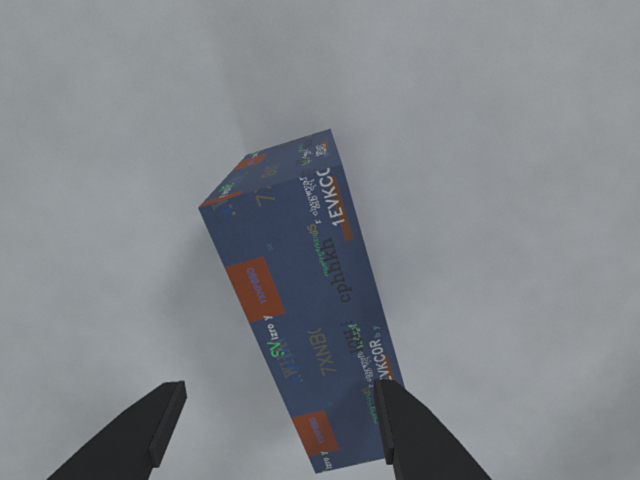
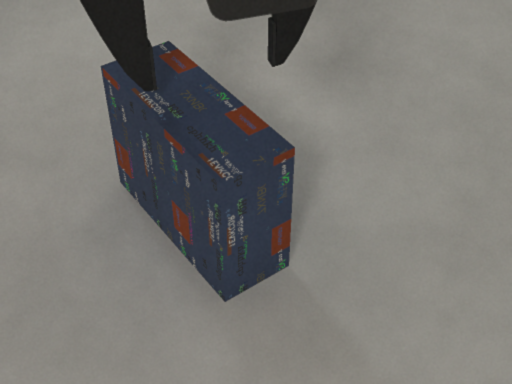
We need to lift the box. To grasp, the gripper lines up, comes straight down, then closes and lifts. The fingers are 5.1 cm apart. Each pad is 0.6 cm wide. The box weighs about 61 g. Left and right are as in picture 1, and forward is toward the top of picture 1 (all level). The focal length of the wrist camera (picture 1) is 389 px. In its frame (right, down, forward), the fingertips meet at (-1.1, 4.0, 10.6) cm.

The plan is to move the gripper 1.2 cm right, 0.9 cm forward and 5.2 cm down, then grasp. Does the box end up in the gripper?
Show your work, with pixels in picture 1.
Open fingertips: (254, 271) and (386, 270)
Their height above the table: 2.6 cm
Way in: clear.
The fingers overlap it by 4.6 cm from their tips.
Width at the pads: 3.8 cm
Once gripped, the pads press on it about 15° from head-on.
Weight: about 61 g
Center of mass: (323, 284), 0.0 cm horizontally from the middle of where it's gripped
The pads can hold that.
Answer: Yes
